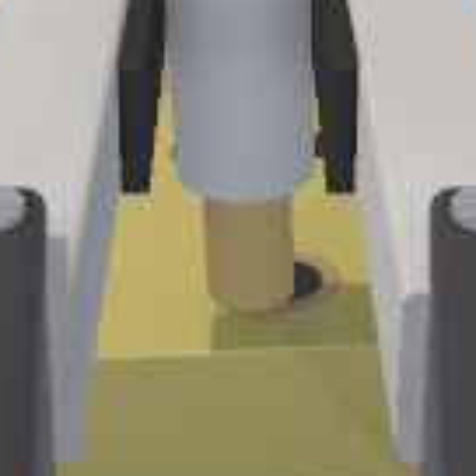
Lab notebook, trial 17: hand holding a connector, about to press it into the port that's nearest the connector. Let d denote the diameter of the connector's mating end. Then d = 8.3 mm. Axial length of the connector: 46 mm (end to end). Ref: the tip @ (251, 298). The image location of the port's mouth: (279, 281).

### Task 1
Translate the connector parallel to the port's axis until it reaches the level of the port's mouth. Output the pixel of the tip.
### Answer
(252, 313)

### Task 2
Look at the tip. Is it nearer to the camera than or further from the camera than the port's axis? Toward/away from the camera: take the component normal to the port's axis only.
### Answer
nearer

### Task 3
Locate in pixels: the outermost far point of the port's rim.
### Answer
(278, 260)

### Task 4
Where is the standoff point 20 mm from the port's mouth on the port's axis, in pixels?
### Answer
(267, 95)

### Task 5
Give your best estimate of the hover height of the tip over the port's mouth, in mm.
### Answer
1.6 mm

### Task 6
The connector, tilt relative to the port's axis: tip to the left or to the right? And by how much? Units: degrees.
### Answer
left, 1°

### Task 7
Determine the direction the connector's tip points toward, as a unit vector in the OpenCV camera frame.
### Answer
[0.04, 0.93, 0.37]
